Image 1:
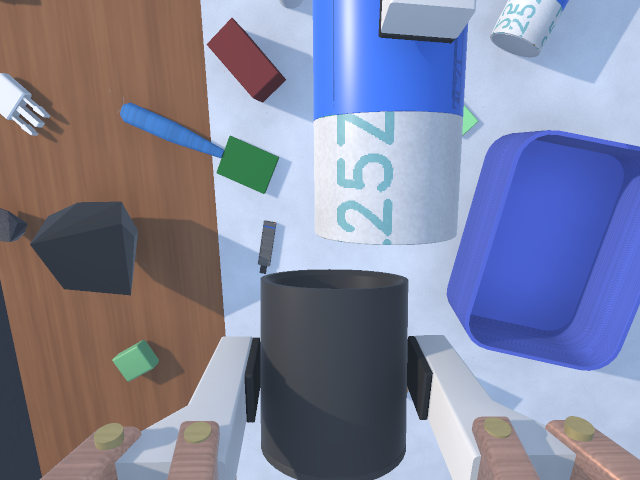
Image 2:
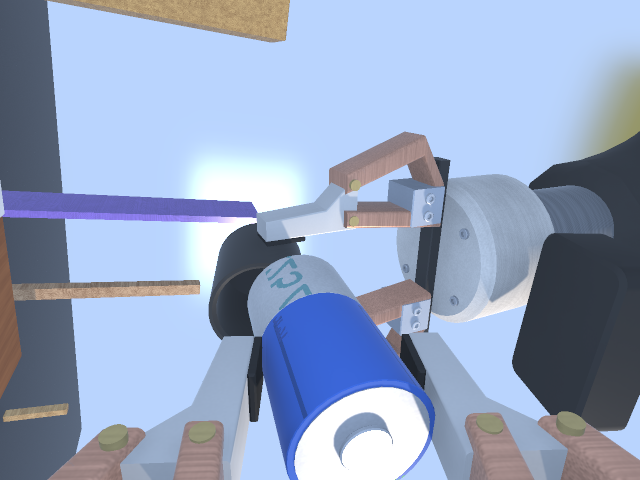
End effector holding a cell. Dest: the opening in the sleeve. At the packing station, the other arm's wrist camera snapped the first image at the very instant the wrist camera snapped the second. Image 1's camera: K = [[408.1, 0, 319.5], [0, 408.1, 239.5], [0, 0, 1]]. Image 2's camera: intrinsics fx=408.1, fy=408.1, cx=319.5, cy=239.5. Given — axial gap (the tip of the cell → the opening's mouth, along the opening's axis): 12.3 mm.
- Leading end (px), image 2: (296, 298)
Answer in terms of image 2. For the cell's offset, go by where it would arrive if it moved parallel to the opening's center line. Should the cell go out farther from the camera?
Yes
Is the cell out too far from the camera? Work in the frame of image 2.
No
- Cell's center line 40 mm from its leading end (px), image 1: (387, 54)
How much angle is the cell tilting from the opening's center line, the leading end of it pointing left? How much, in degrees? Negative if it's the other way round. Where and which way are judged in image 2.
8
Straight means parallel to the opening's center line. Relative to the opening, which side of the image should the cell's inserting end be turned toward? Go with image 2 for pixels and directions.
Right
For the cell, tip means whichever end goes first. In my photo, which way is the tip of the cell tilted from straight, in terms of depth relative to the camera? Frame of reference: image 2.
Toward the camera
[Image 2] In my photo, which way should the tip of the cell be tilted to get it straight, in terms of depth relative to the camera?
Away from the camera
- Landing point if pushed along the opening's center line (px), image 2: (293, 282)
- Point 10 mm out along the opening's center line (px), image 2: (262, 325)
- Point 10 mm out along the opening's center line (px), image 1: (334, 240)
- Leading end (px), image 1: (383, 233)
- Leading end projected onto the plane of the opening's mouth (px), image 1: (383, 284)
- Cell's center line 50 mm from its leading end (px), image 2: (346, 406)
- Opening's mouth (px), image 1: (334, 277)
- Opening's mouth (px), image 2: (262, 310)
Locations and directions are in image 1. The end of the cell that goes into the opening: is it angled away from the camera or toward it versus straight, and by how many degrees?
Away from the camera, 8°
